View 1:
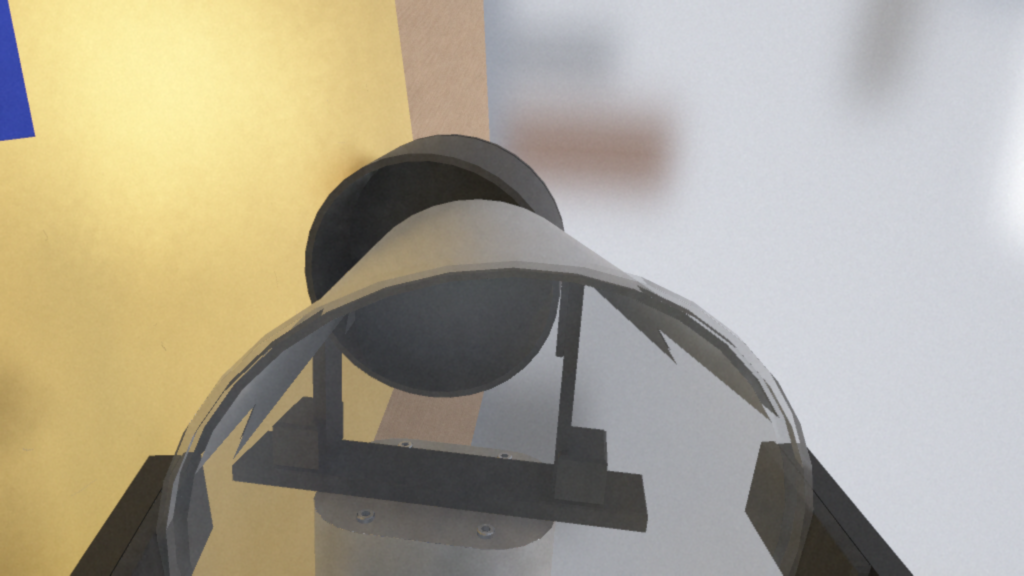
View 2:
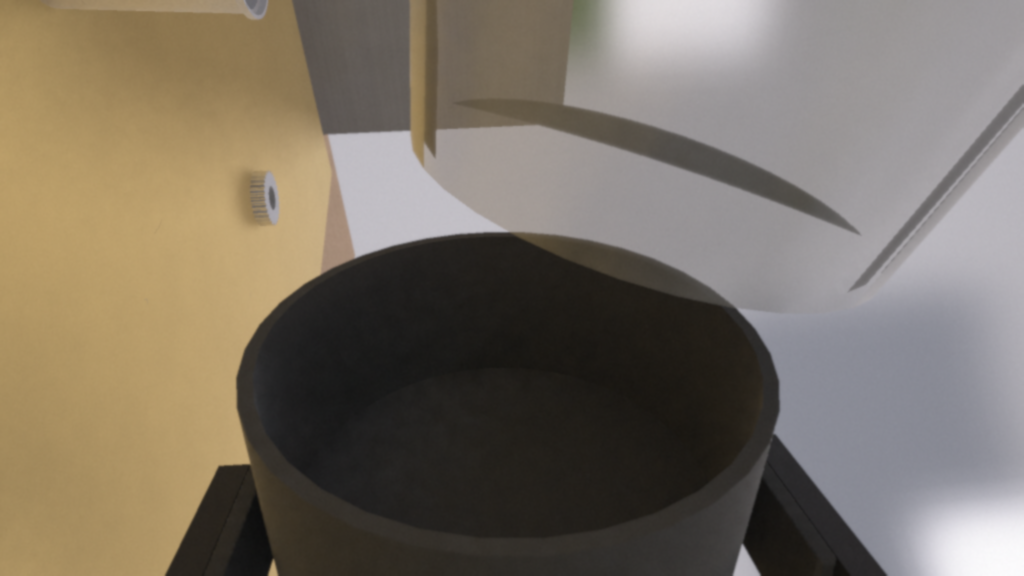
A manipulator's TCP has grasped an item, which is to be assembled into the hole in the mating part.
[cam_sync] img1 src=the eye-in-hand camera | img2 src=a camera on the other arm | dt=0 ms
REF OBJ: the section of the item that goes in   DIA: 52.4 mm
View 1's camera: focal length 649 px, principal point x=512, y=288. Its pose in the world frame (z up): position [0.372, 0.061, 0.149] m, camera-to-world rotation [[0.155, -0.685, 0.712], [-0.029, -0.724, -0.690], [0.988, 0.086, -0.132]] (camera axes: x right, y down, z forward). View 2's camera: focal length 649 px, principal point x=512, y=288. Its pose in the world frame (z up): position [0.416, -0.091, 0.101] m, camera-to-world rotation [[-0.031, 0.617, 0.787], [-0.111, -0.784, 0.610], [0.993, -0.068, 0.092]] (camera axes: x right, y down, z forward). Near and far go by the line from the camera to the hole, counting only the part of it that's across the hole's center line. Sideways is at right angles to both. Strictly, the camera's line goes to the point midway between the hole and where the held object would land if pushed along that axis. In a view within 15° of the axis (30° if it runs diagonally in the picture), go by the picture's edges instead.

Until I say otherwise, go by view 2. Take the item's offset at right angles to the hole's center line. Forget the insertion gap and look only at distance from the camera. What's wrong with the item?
Too far from the camera.
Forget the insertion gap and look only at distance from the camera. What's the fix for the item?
Move it toward the camera.
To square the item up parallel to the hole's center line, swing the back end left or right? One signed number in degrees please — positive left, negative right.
12.6
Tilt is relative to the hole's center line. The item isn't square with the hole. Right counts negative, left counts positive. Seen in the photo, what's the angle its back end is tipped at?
-12.6°
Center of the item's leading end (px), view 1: x=475, y=318
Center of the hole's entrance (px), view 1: x=429, y=284
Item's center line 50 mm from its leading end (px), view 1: x=490, y=471
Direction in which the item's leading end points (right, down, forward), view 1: [-0.09, -0.39, 0.91]
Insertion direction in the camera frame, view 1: [0.12, -0.36, 0.92]
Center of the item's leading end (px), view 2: x=642, y=182
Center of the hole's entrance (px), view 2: x=509, y=338
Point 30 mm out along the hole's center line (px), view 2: x=513, y=92
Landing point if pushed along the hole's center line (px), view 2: x=624, y=329
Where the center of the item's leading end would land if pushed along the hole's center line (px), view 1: x=490, y=285
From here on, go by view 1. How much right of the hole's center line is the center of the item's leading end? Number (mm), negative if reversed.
13
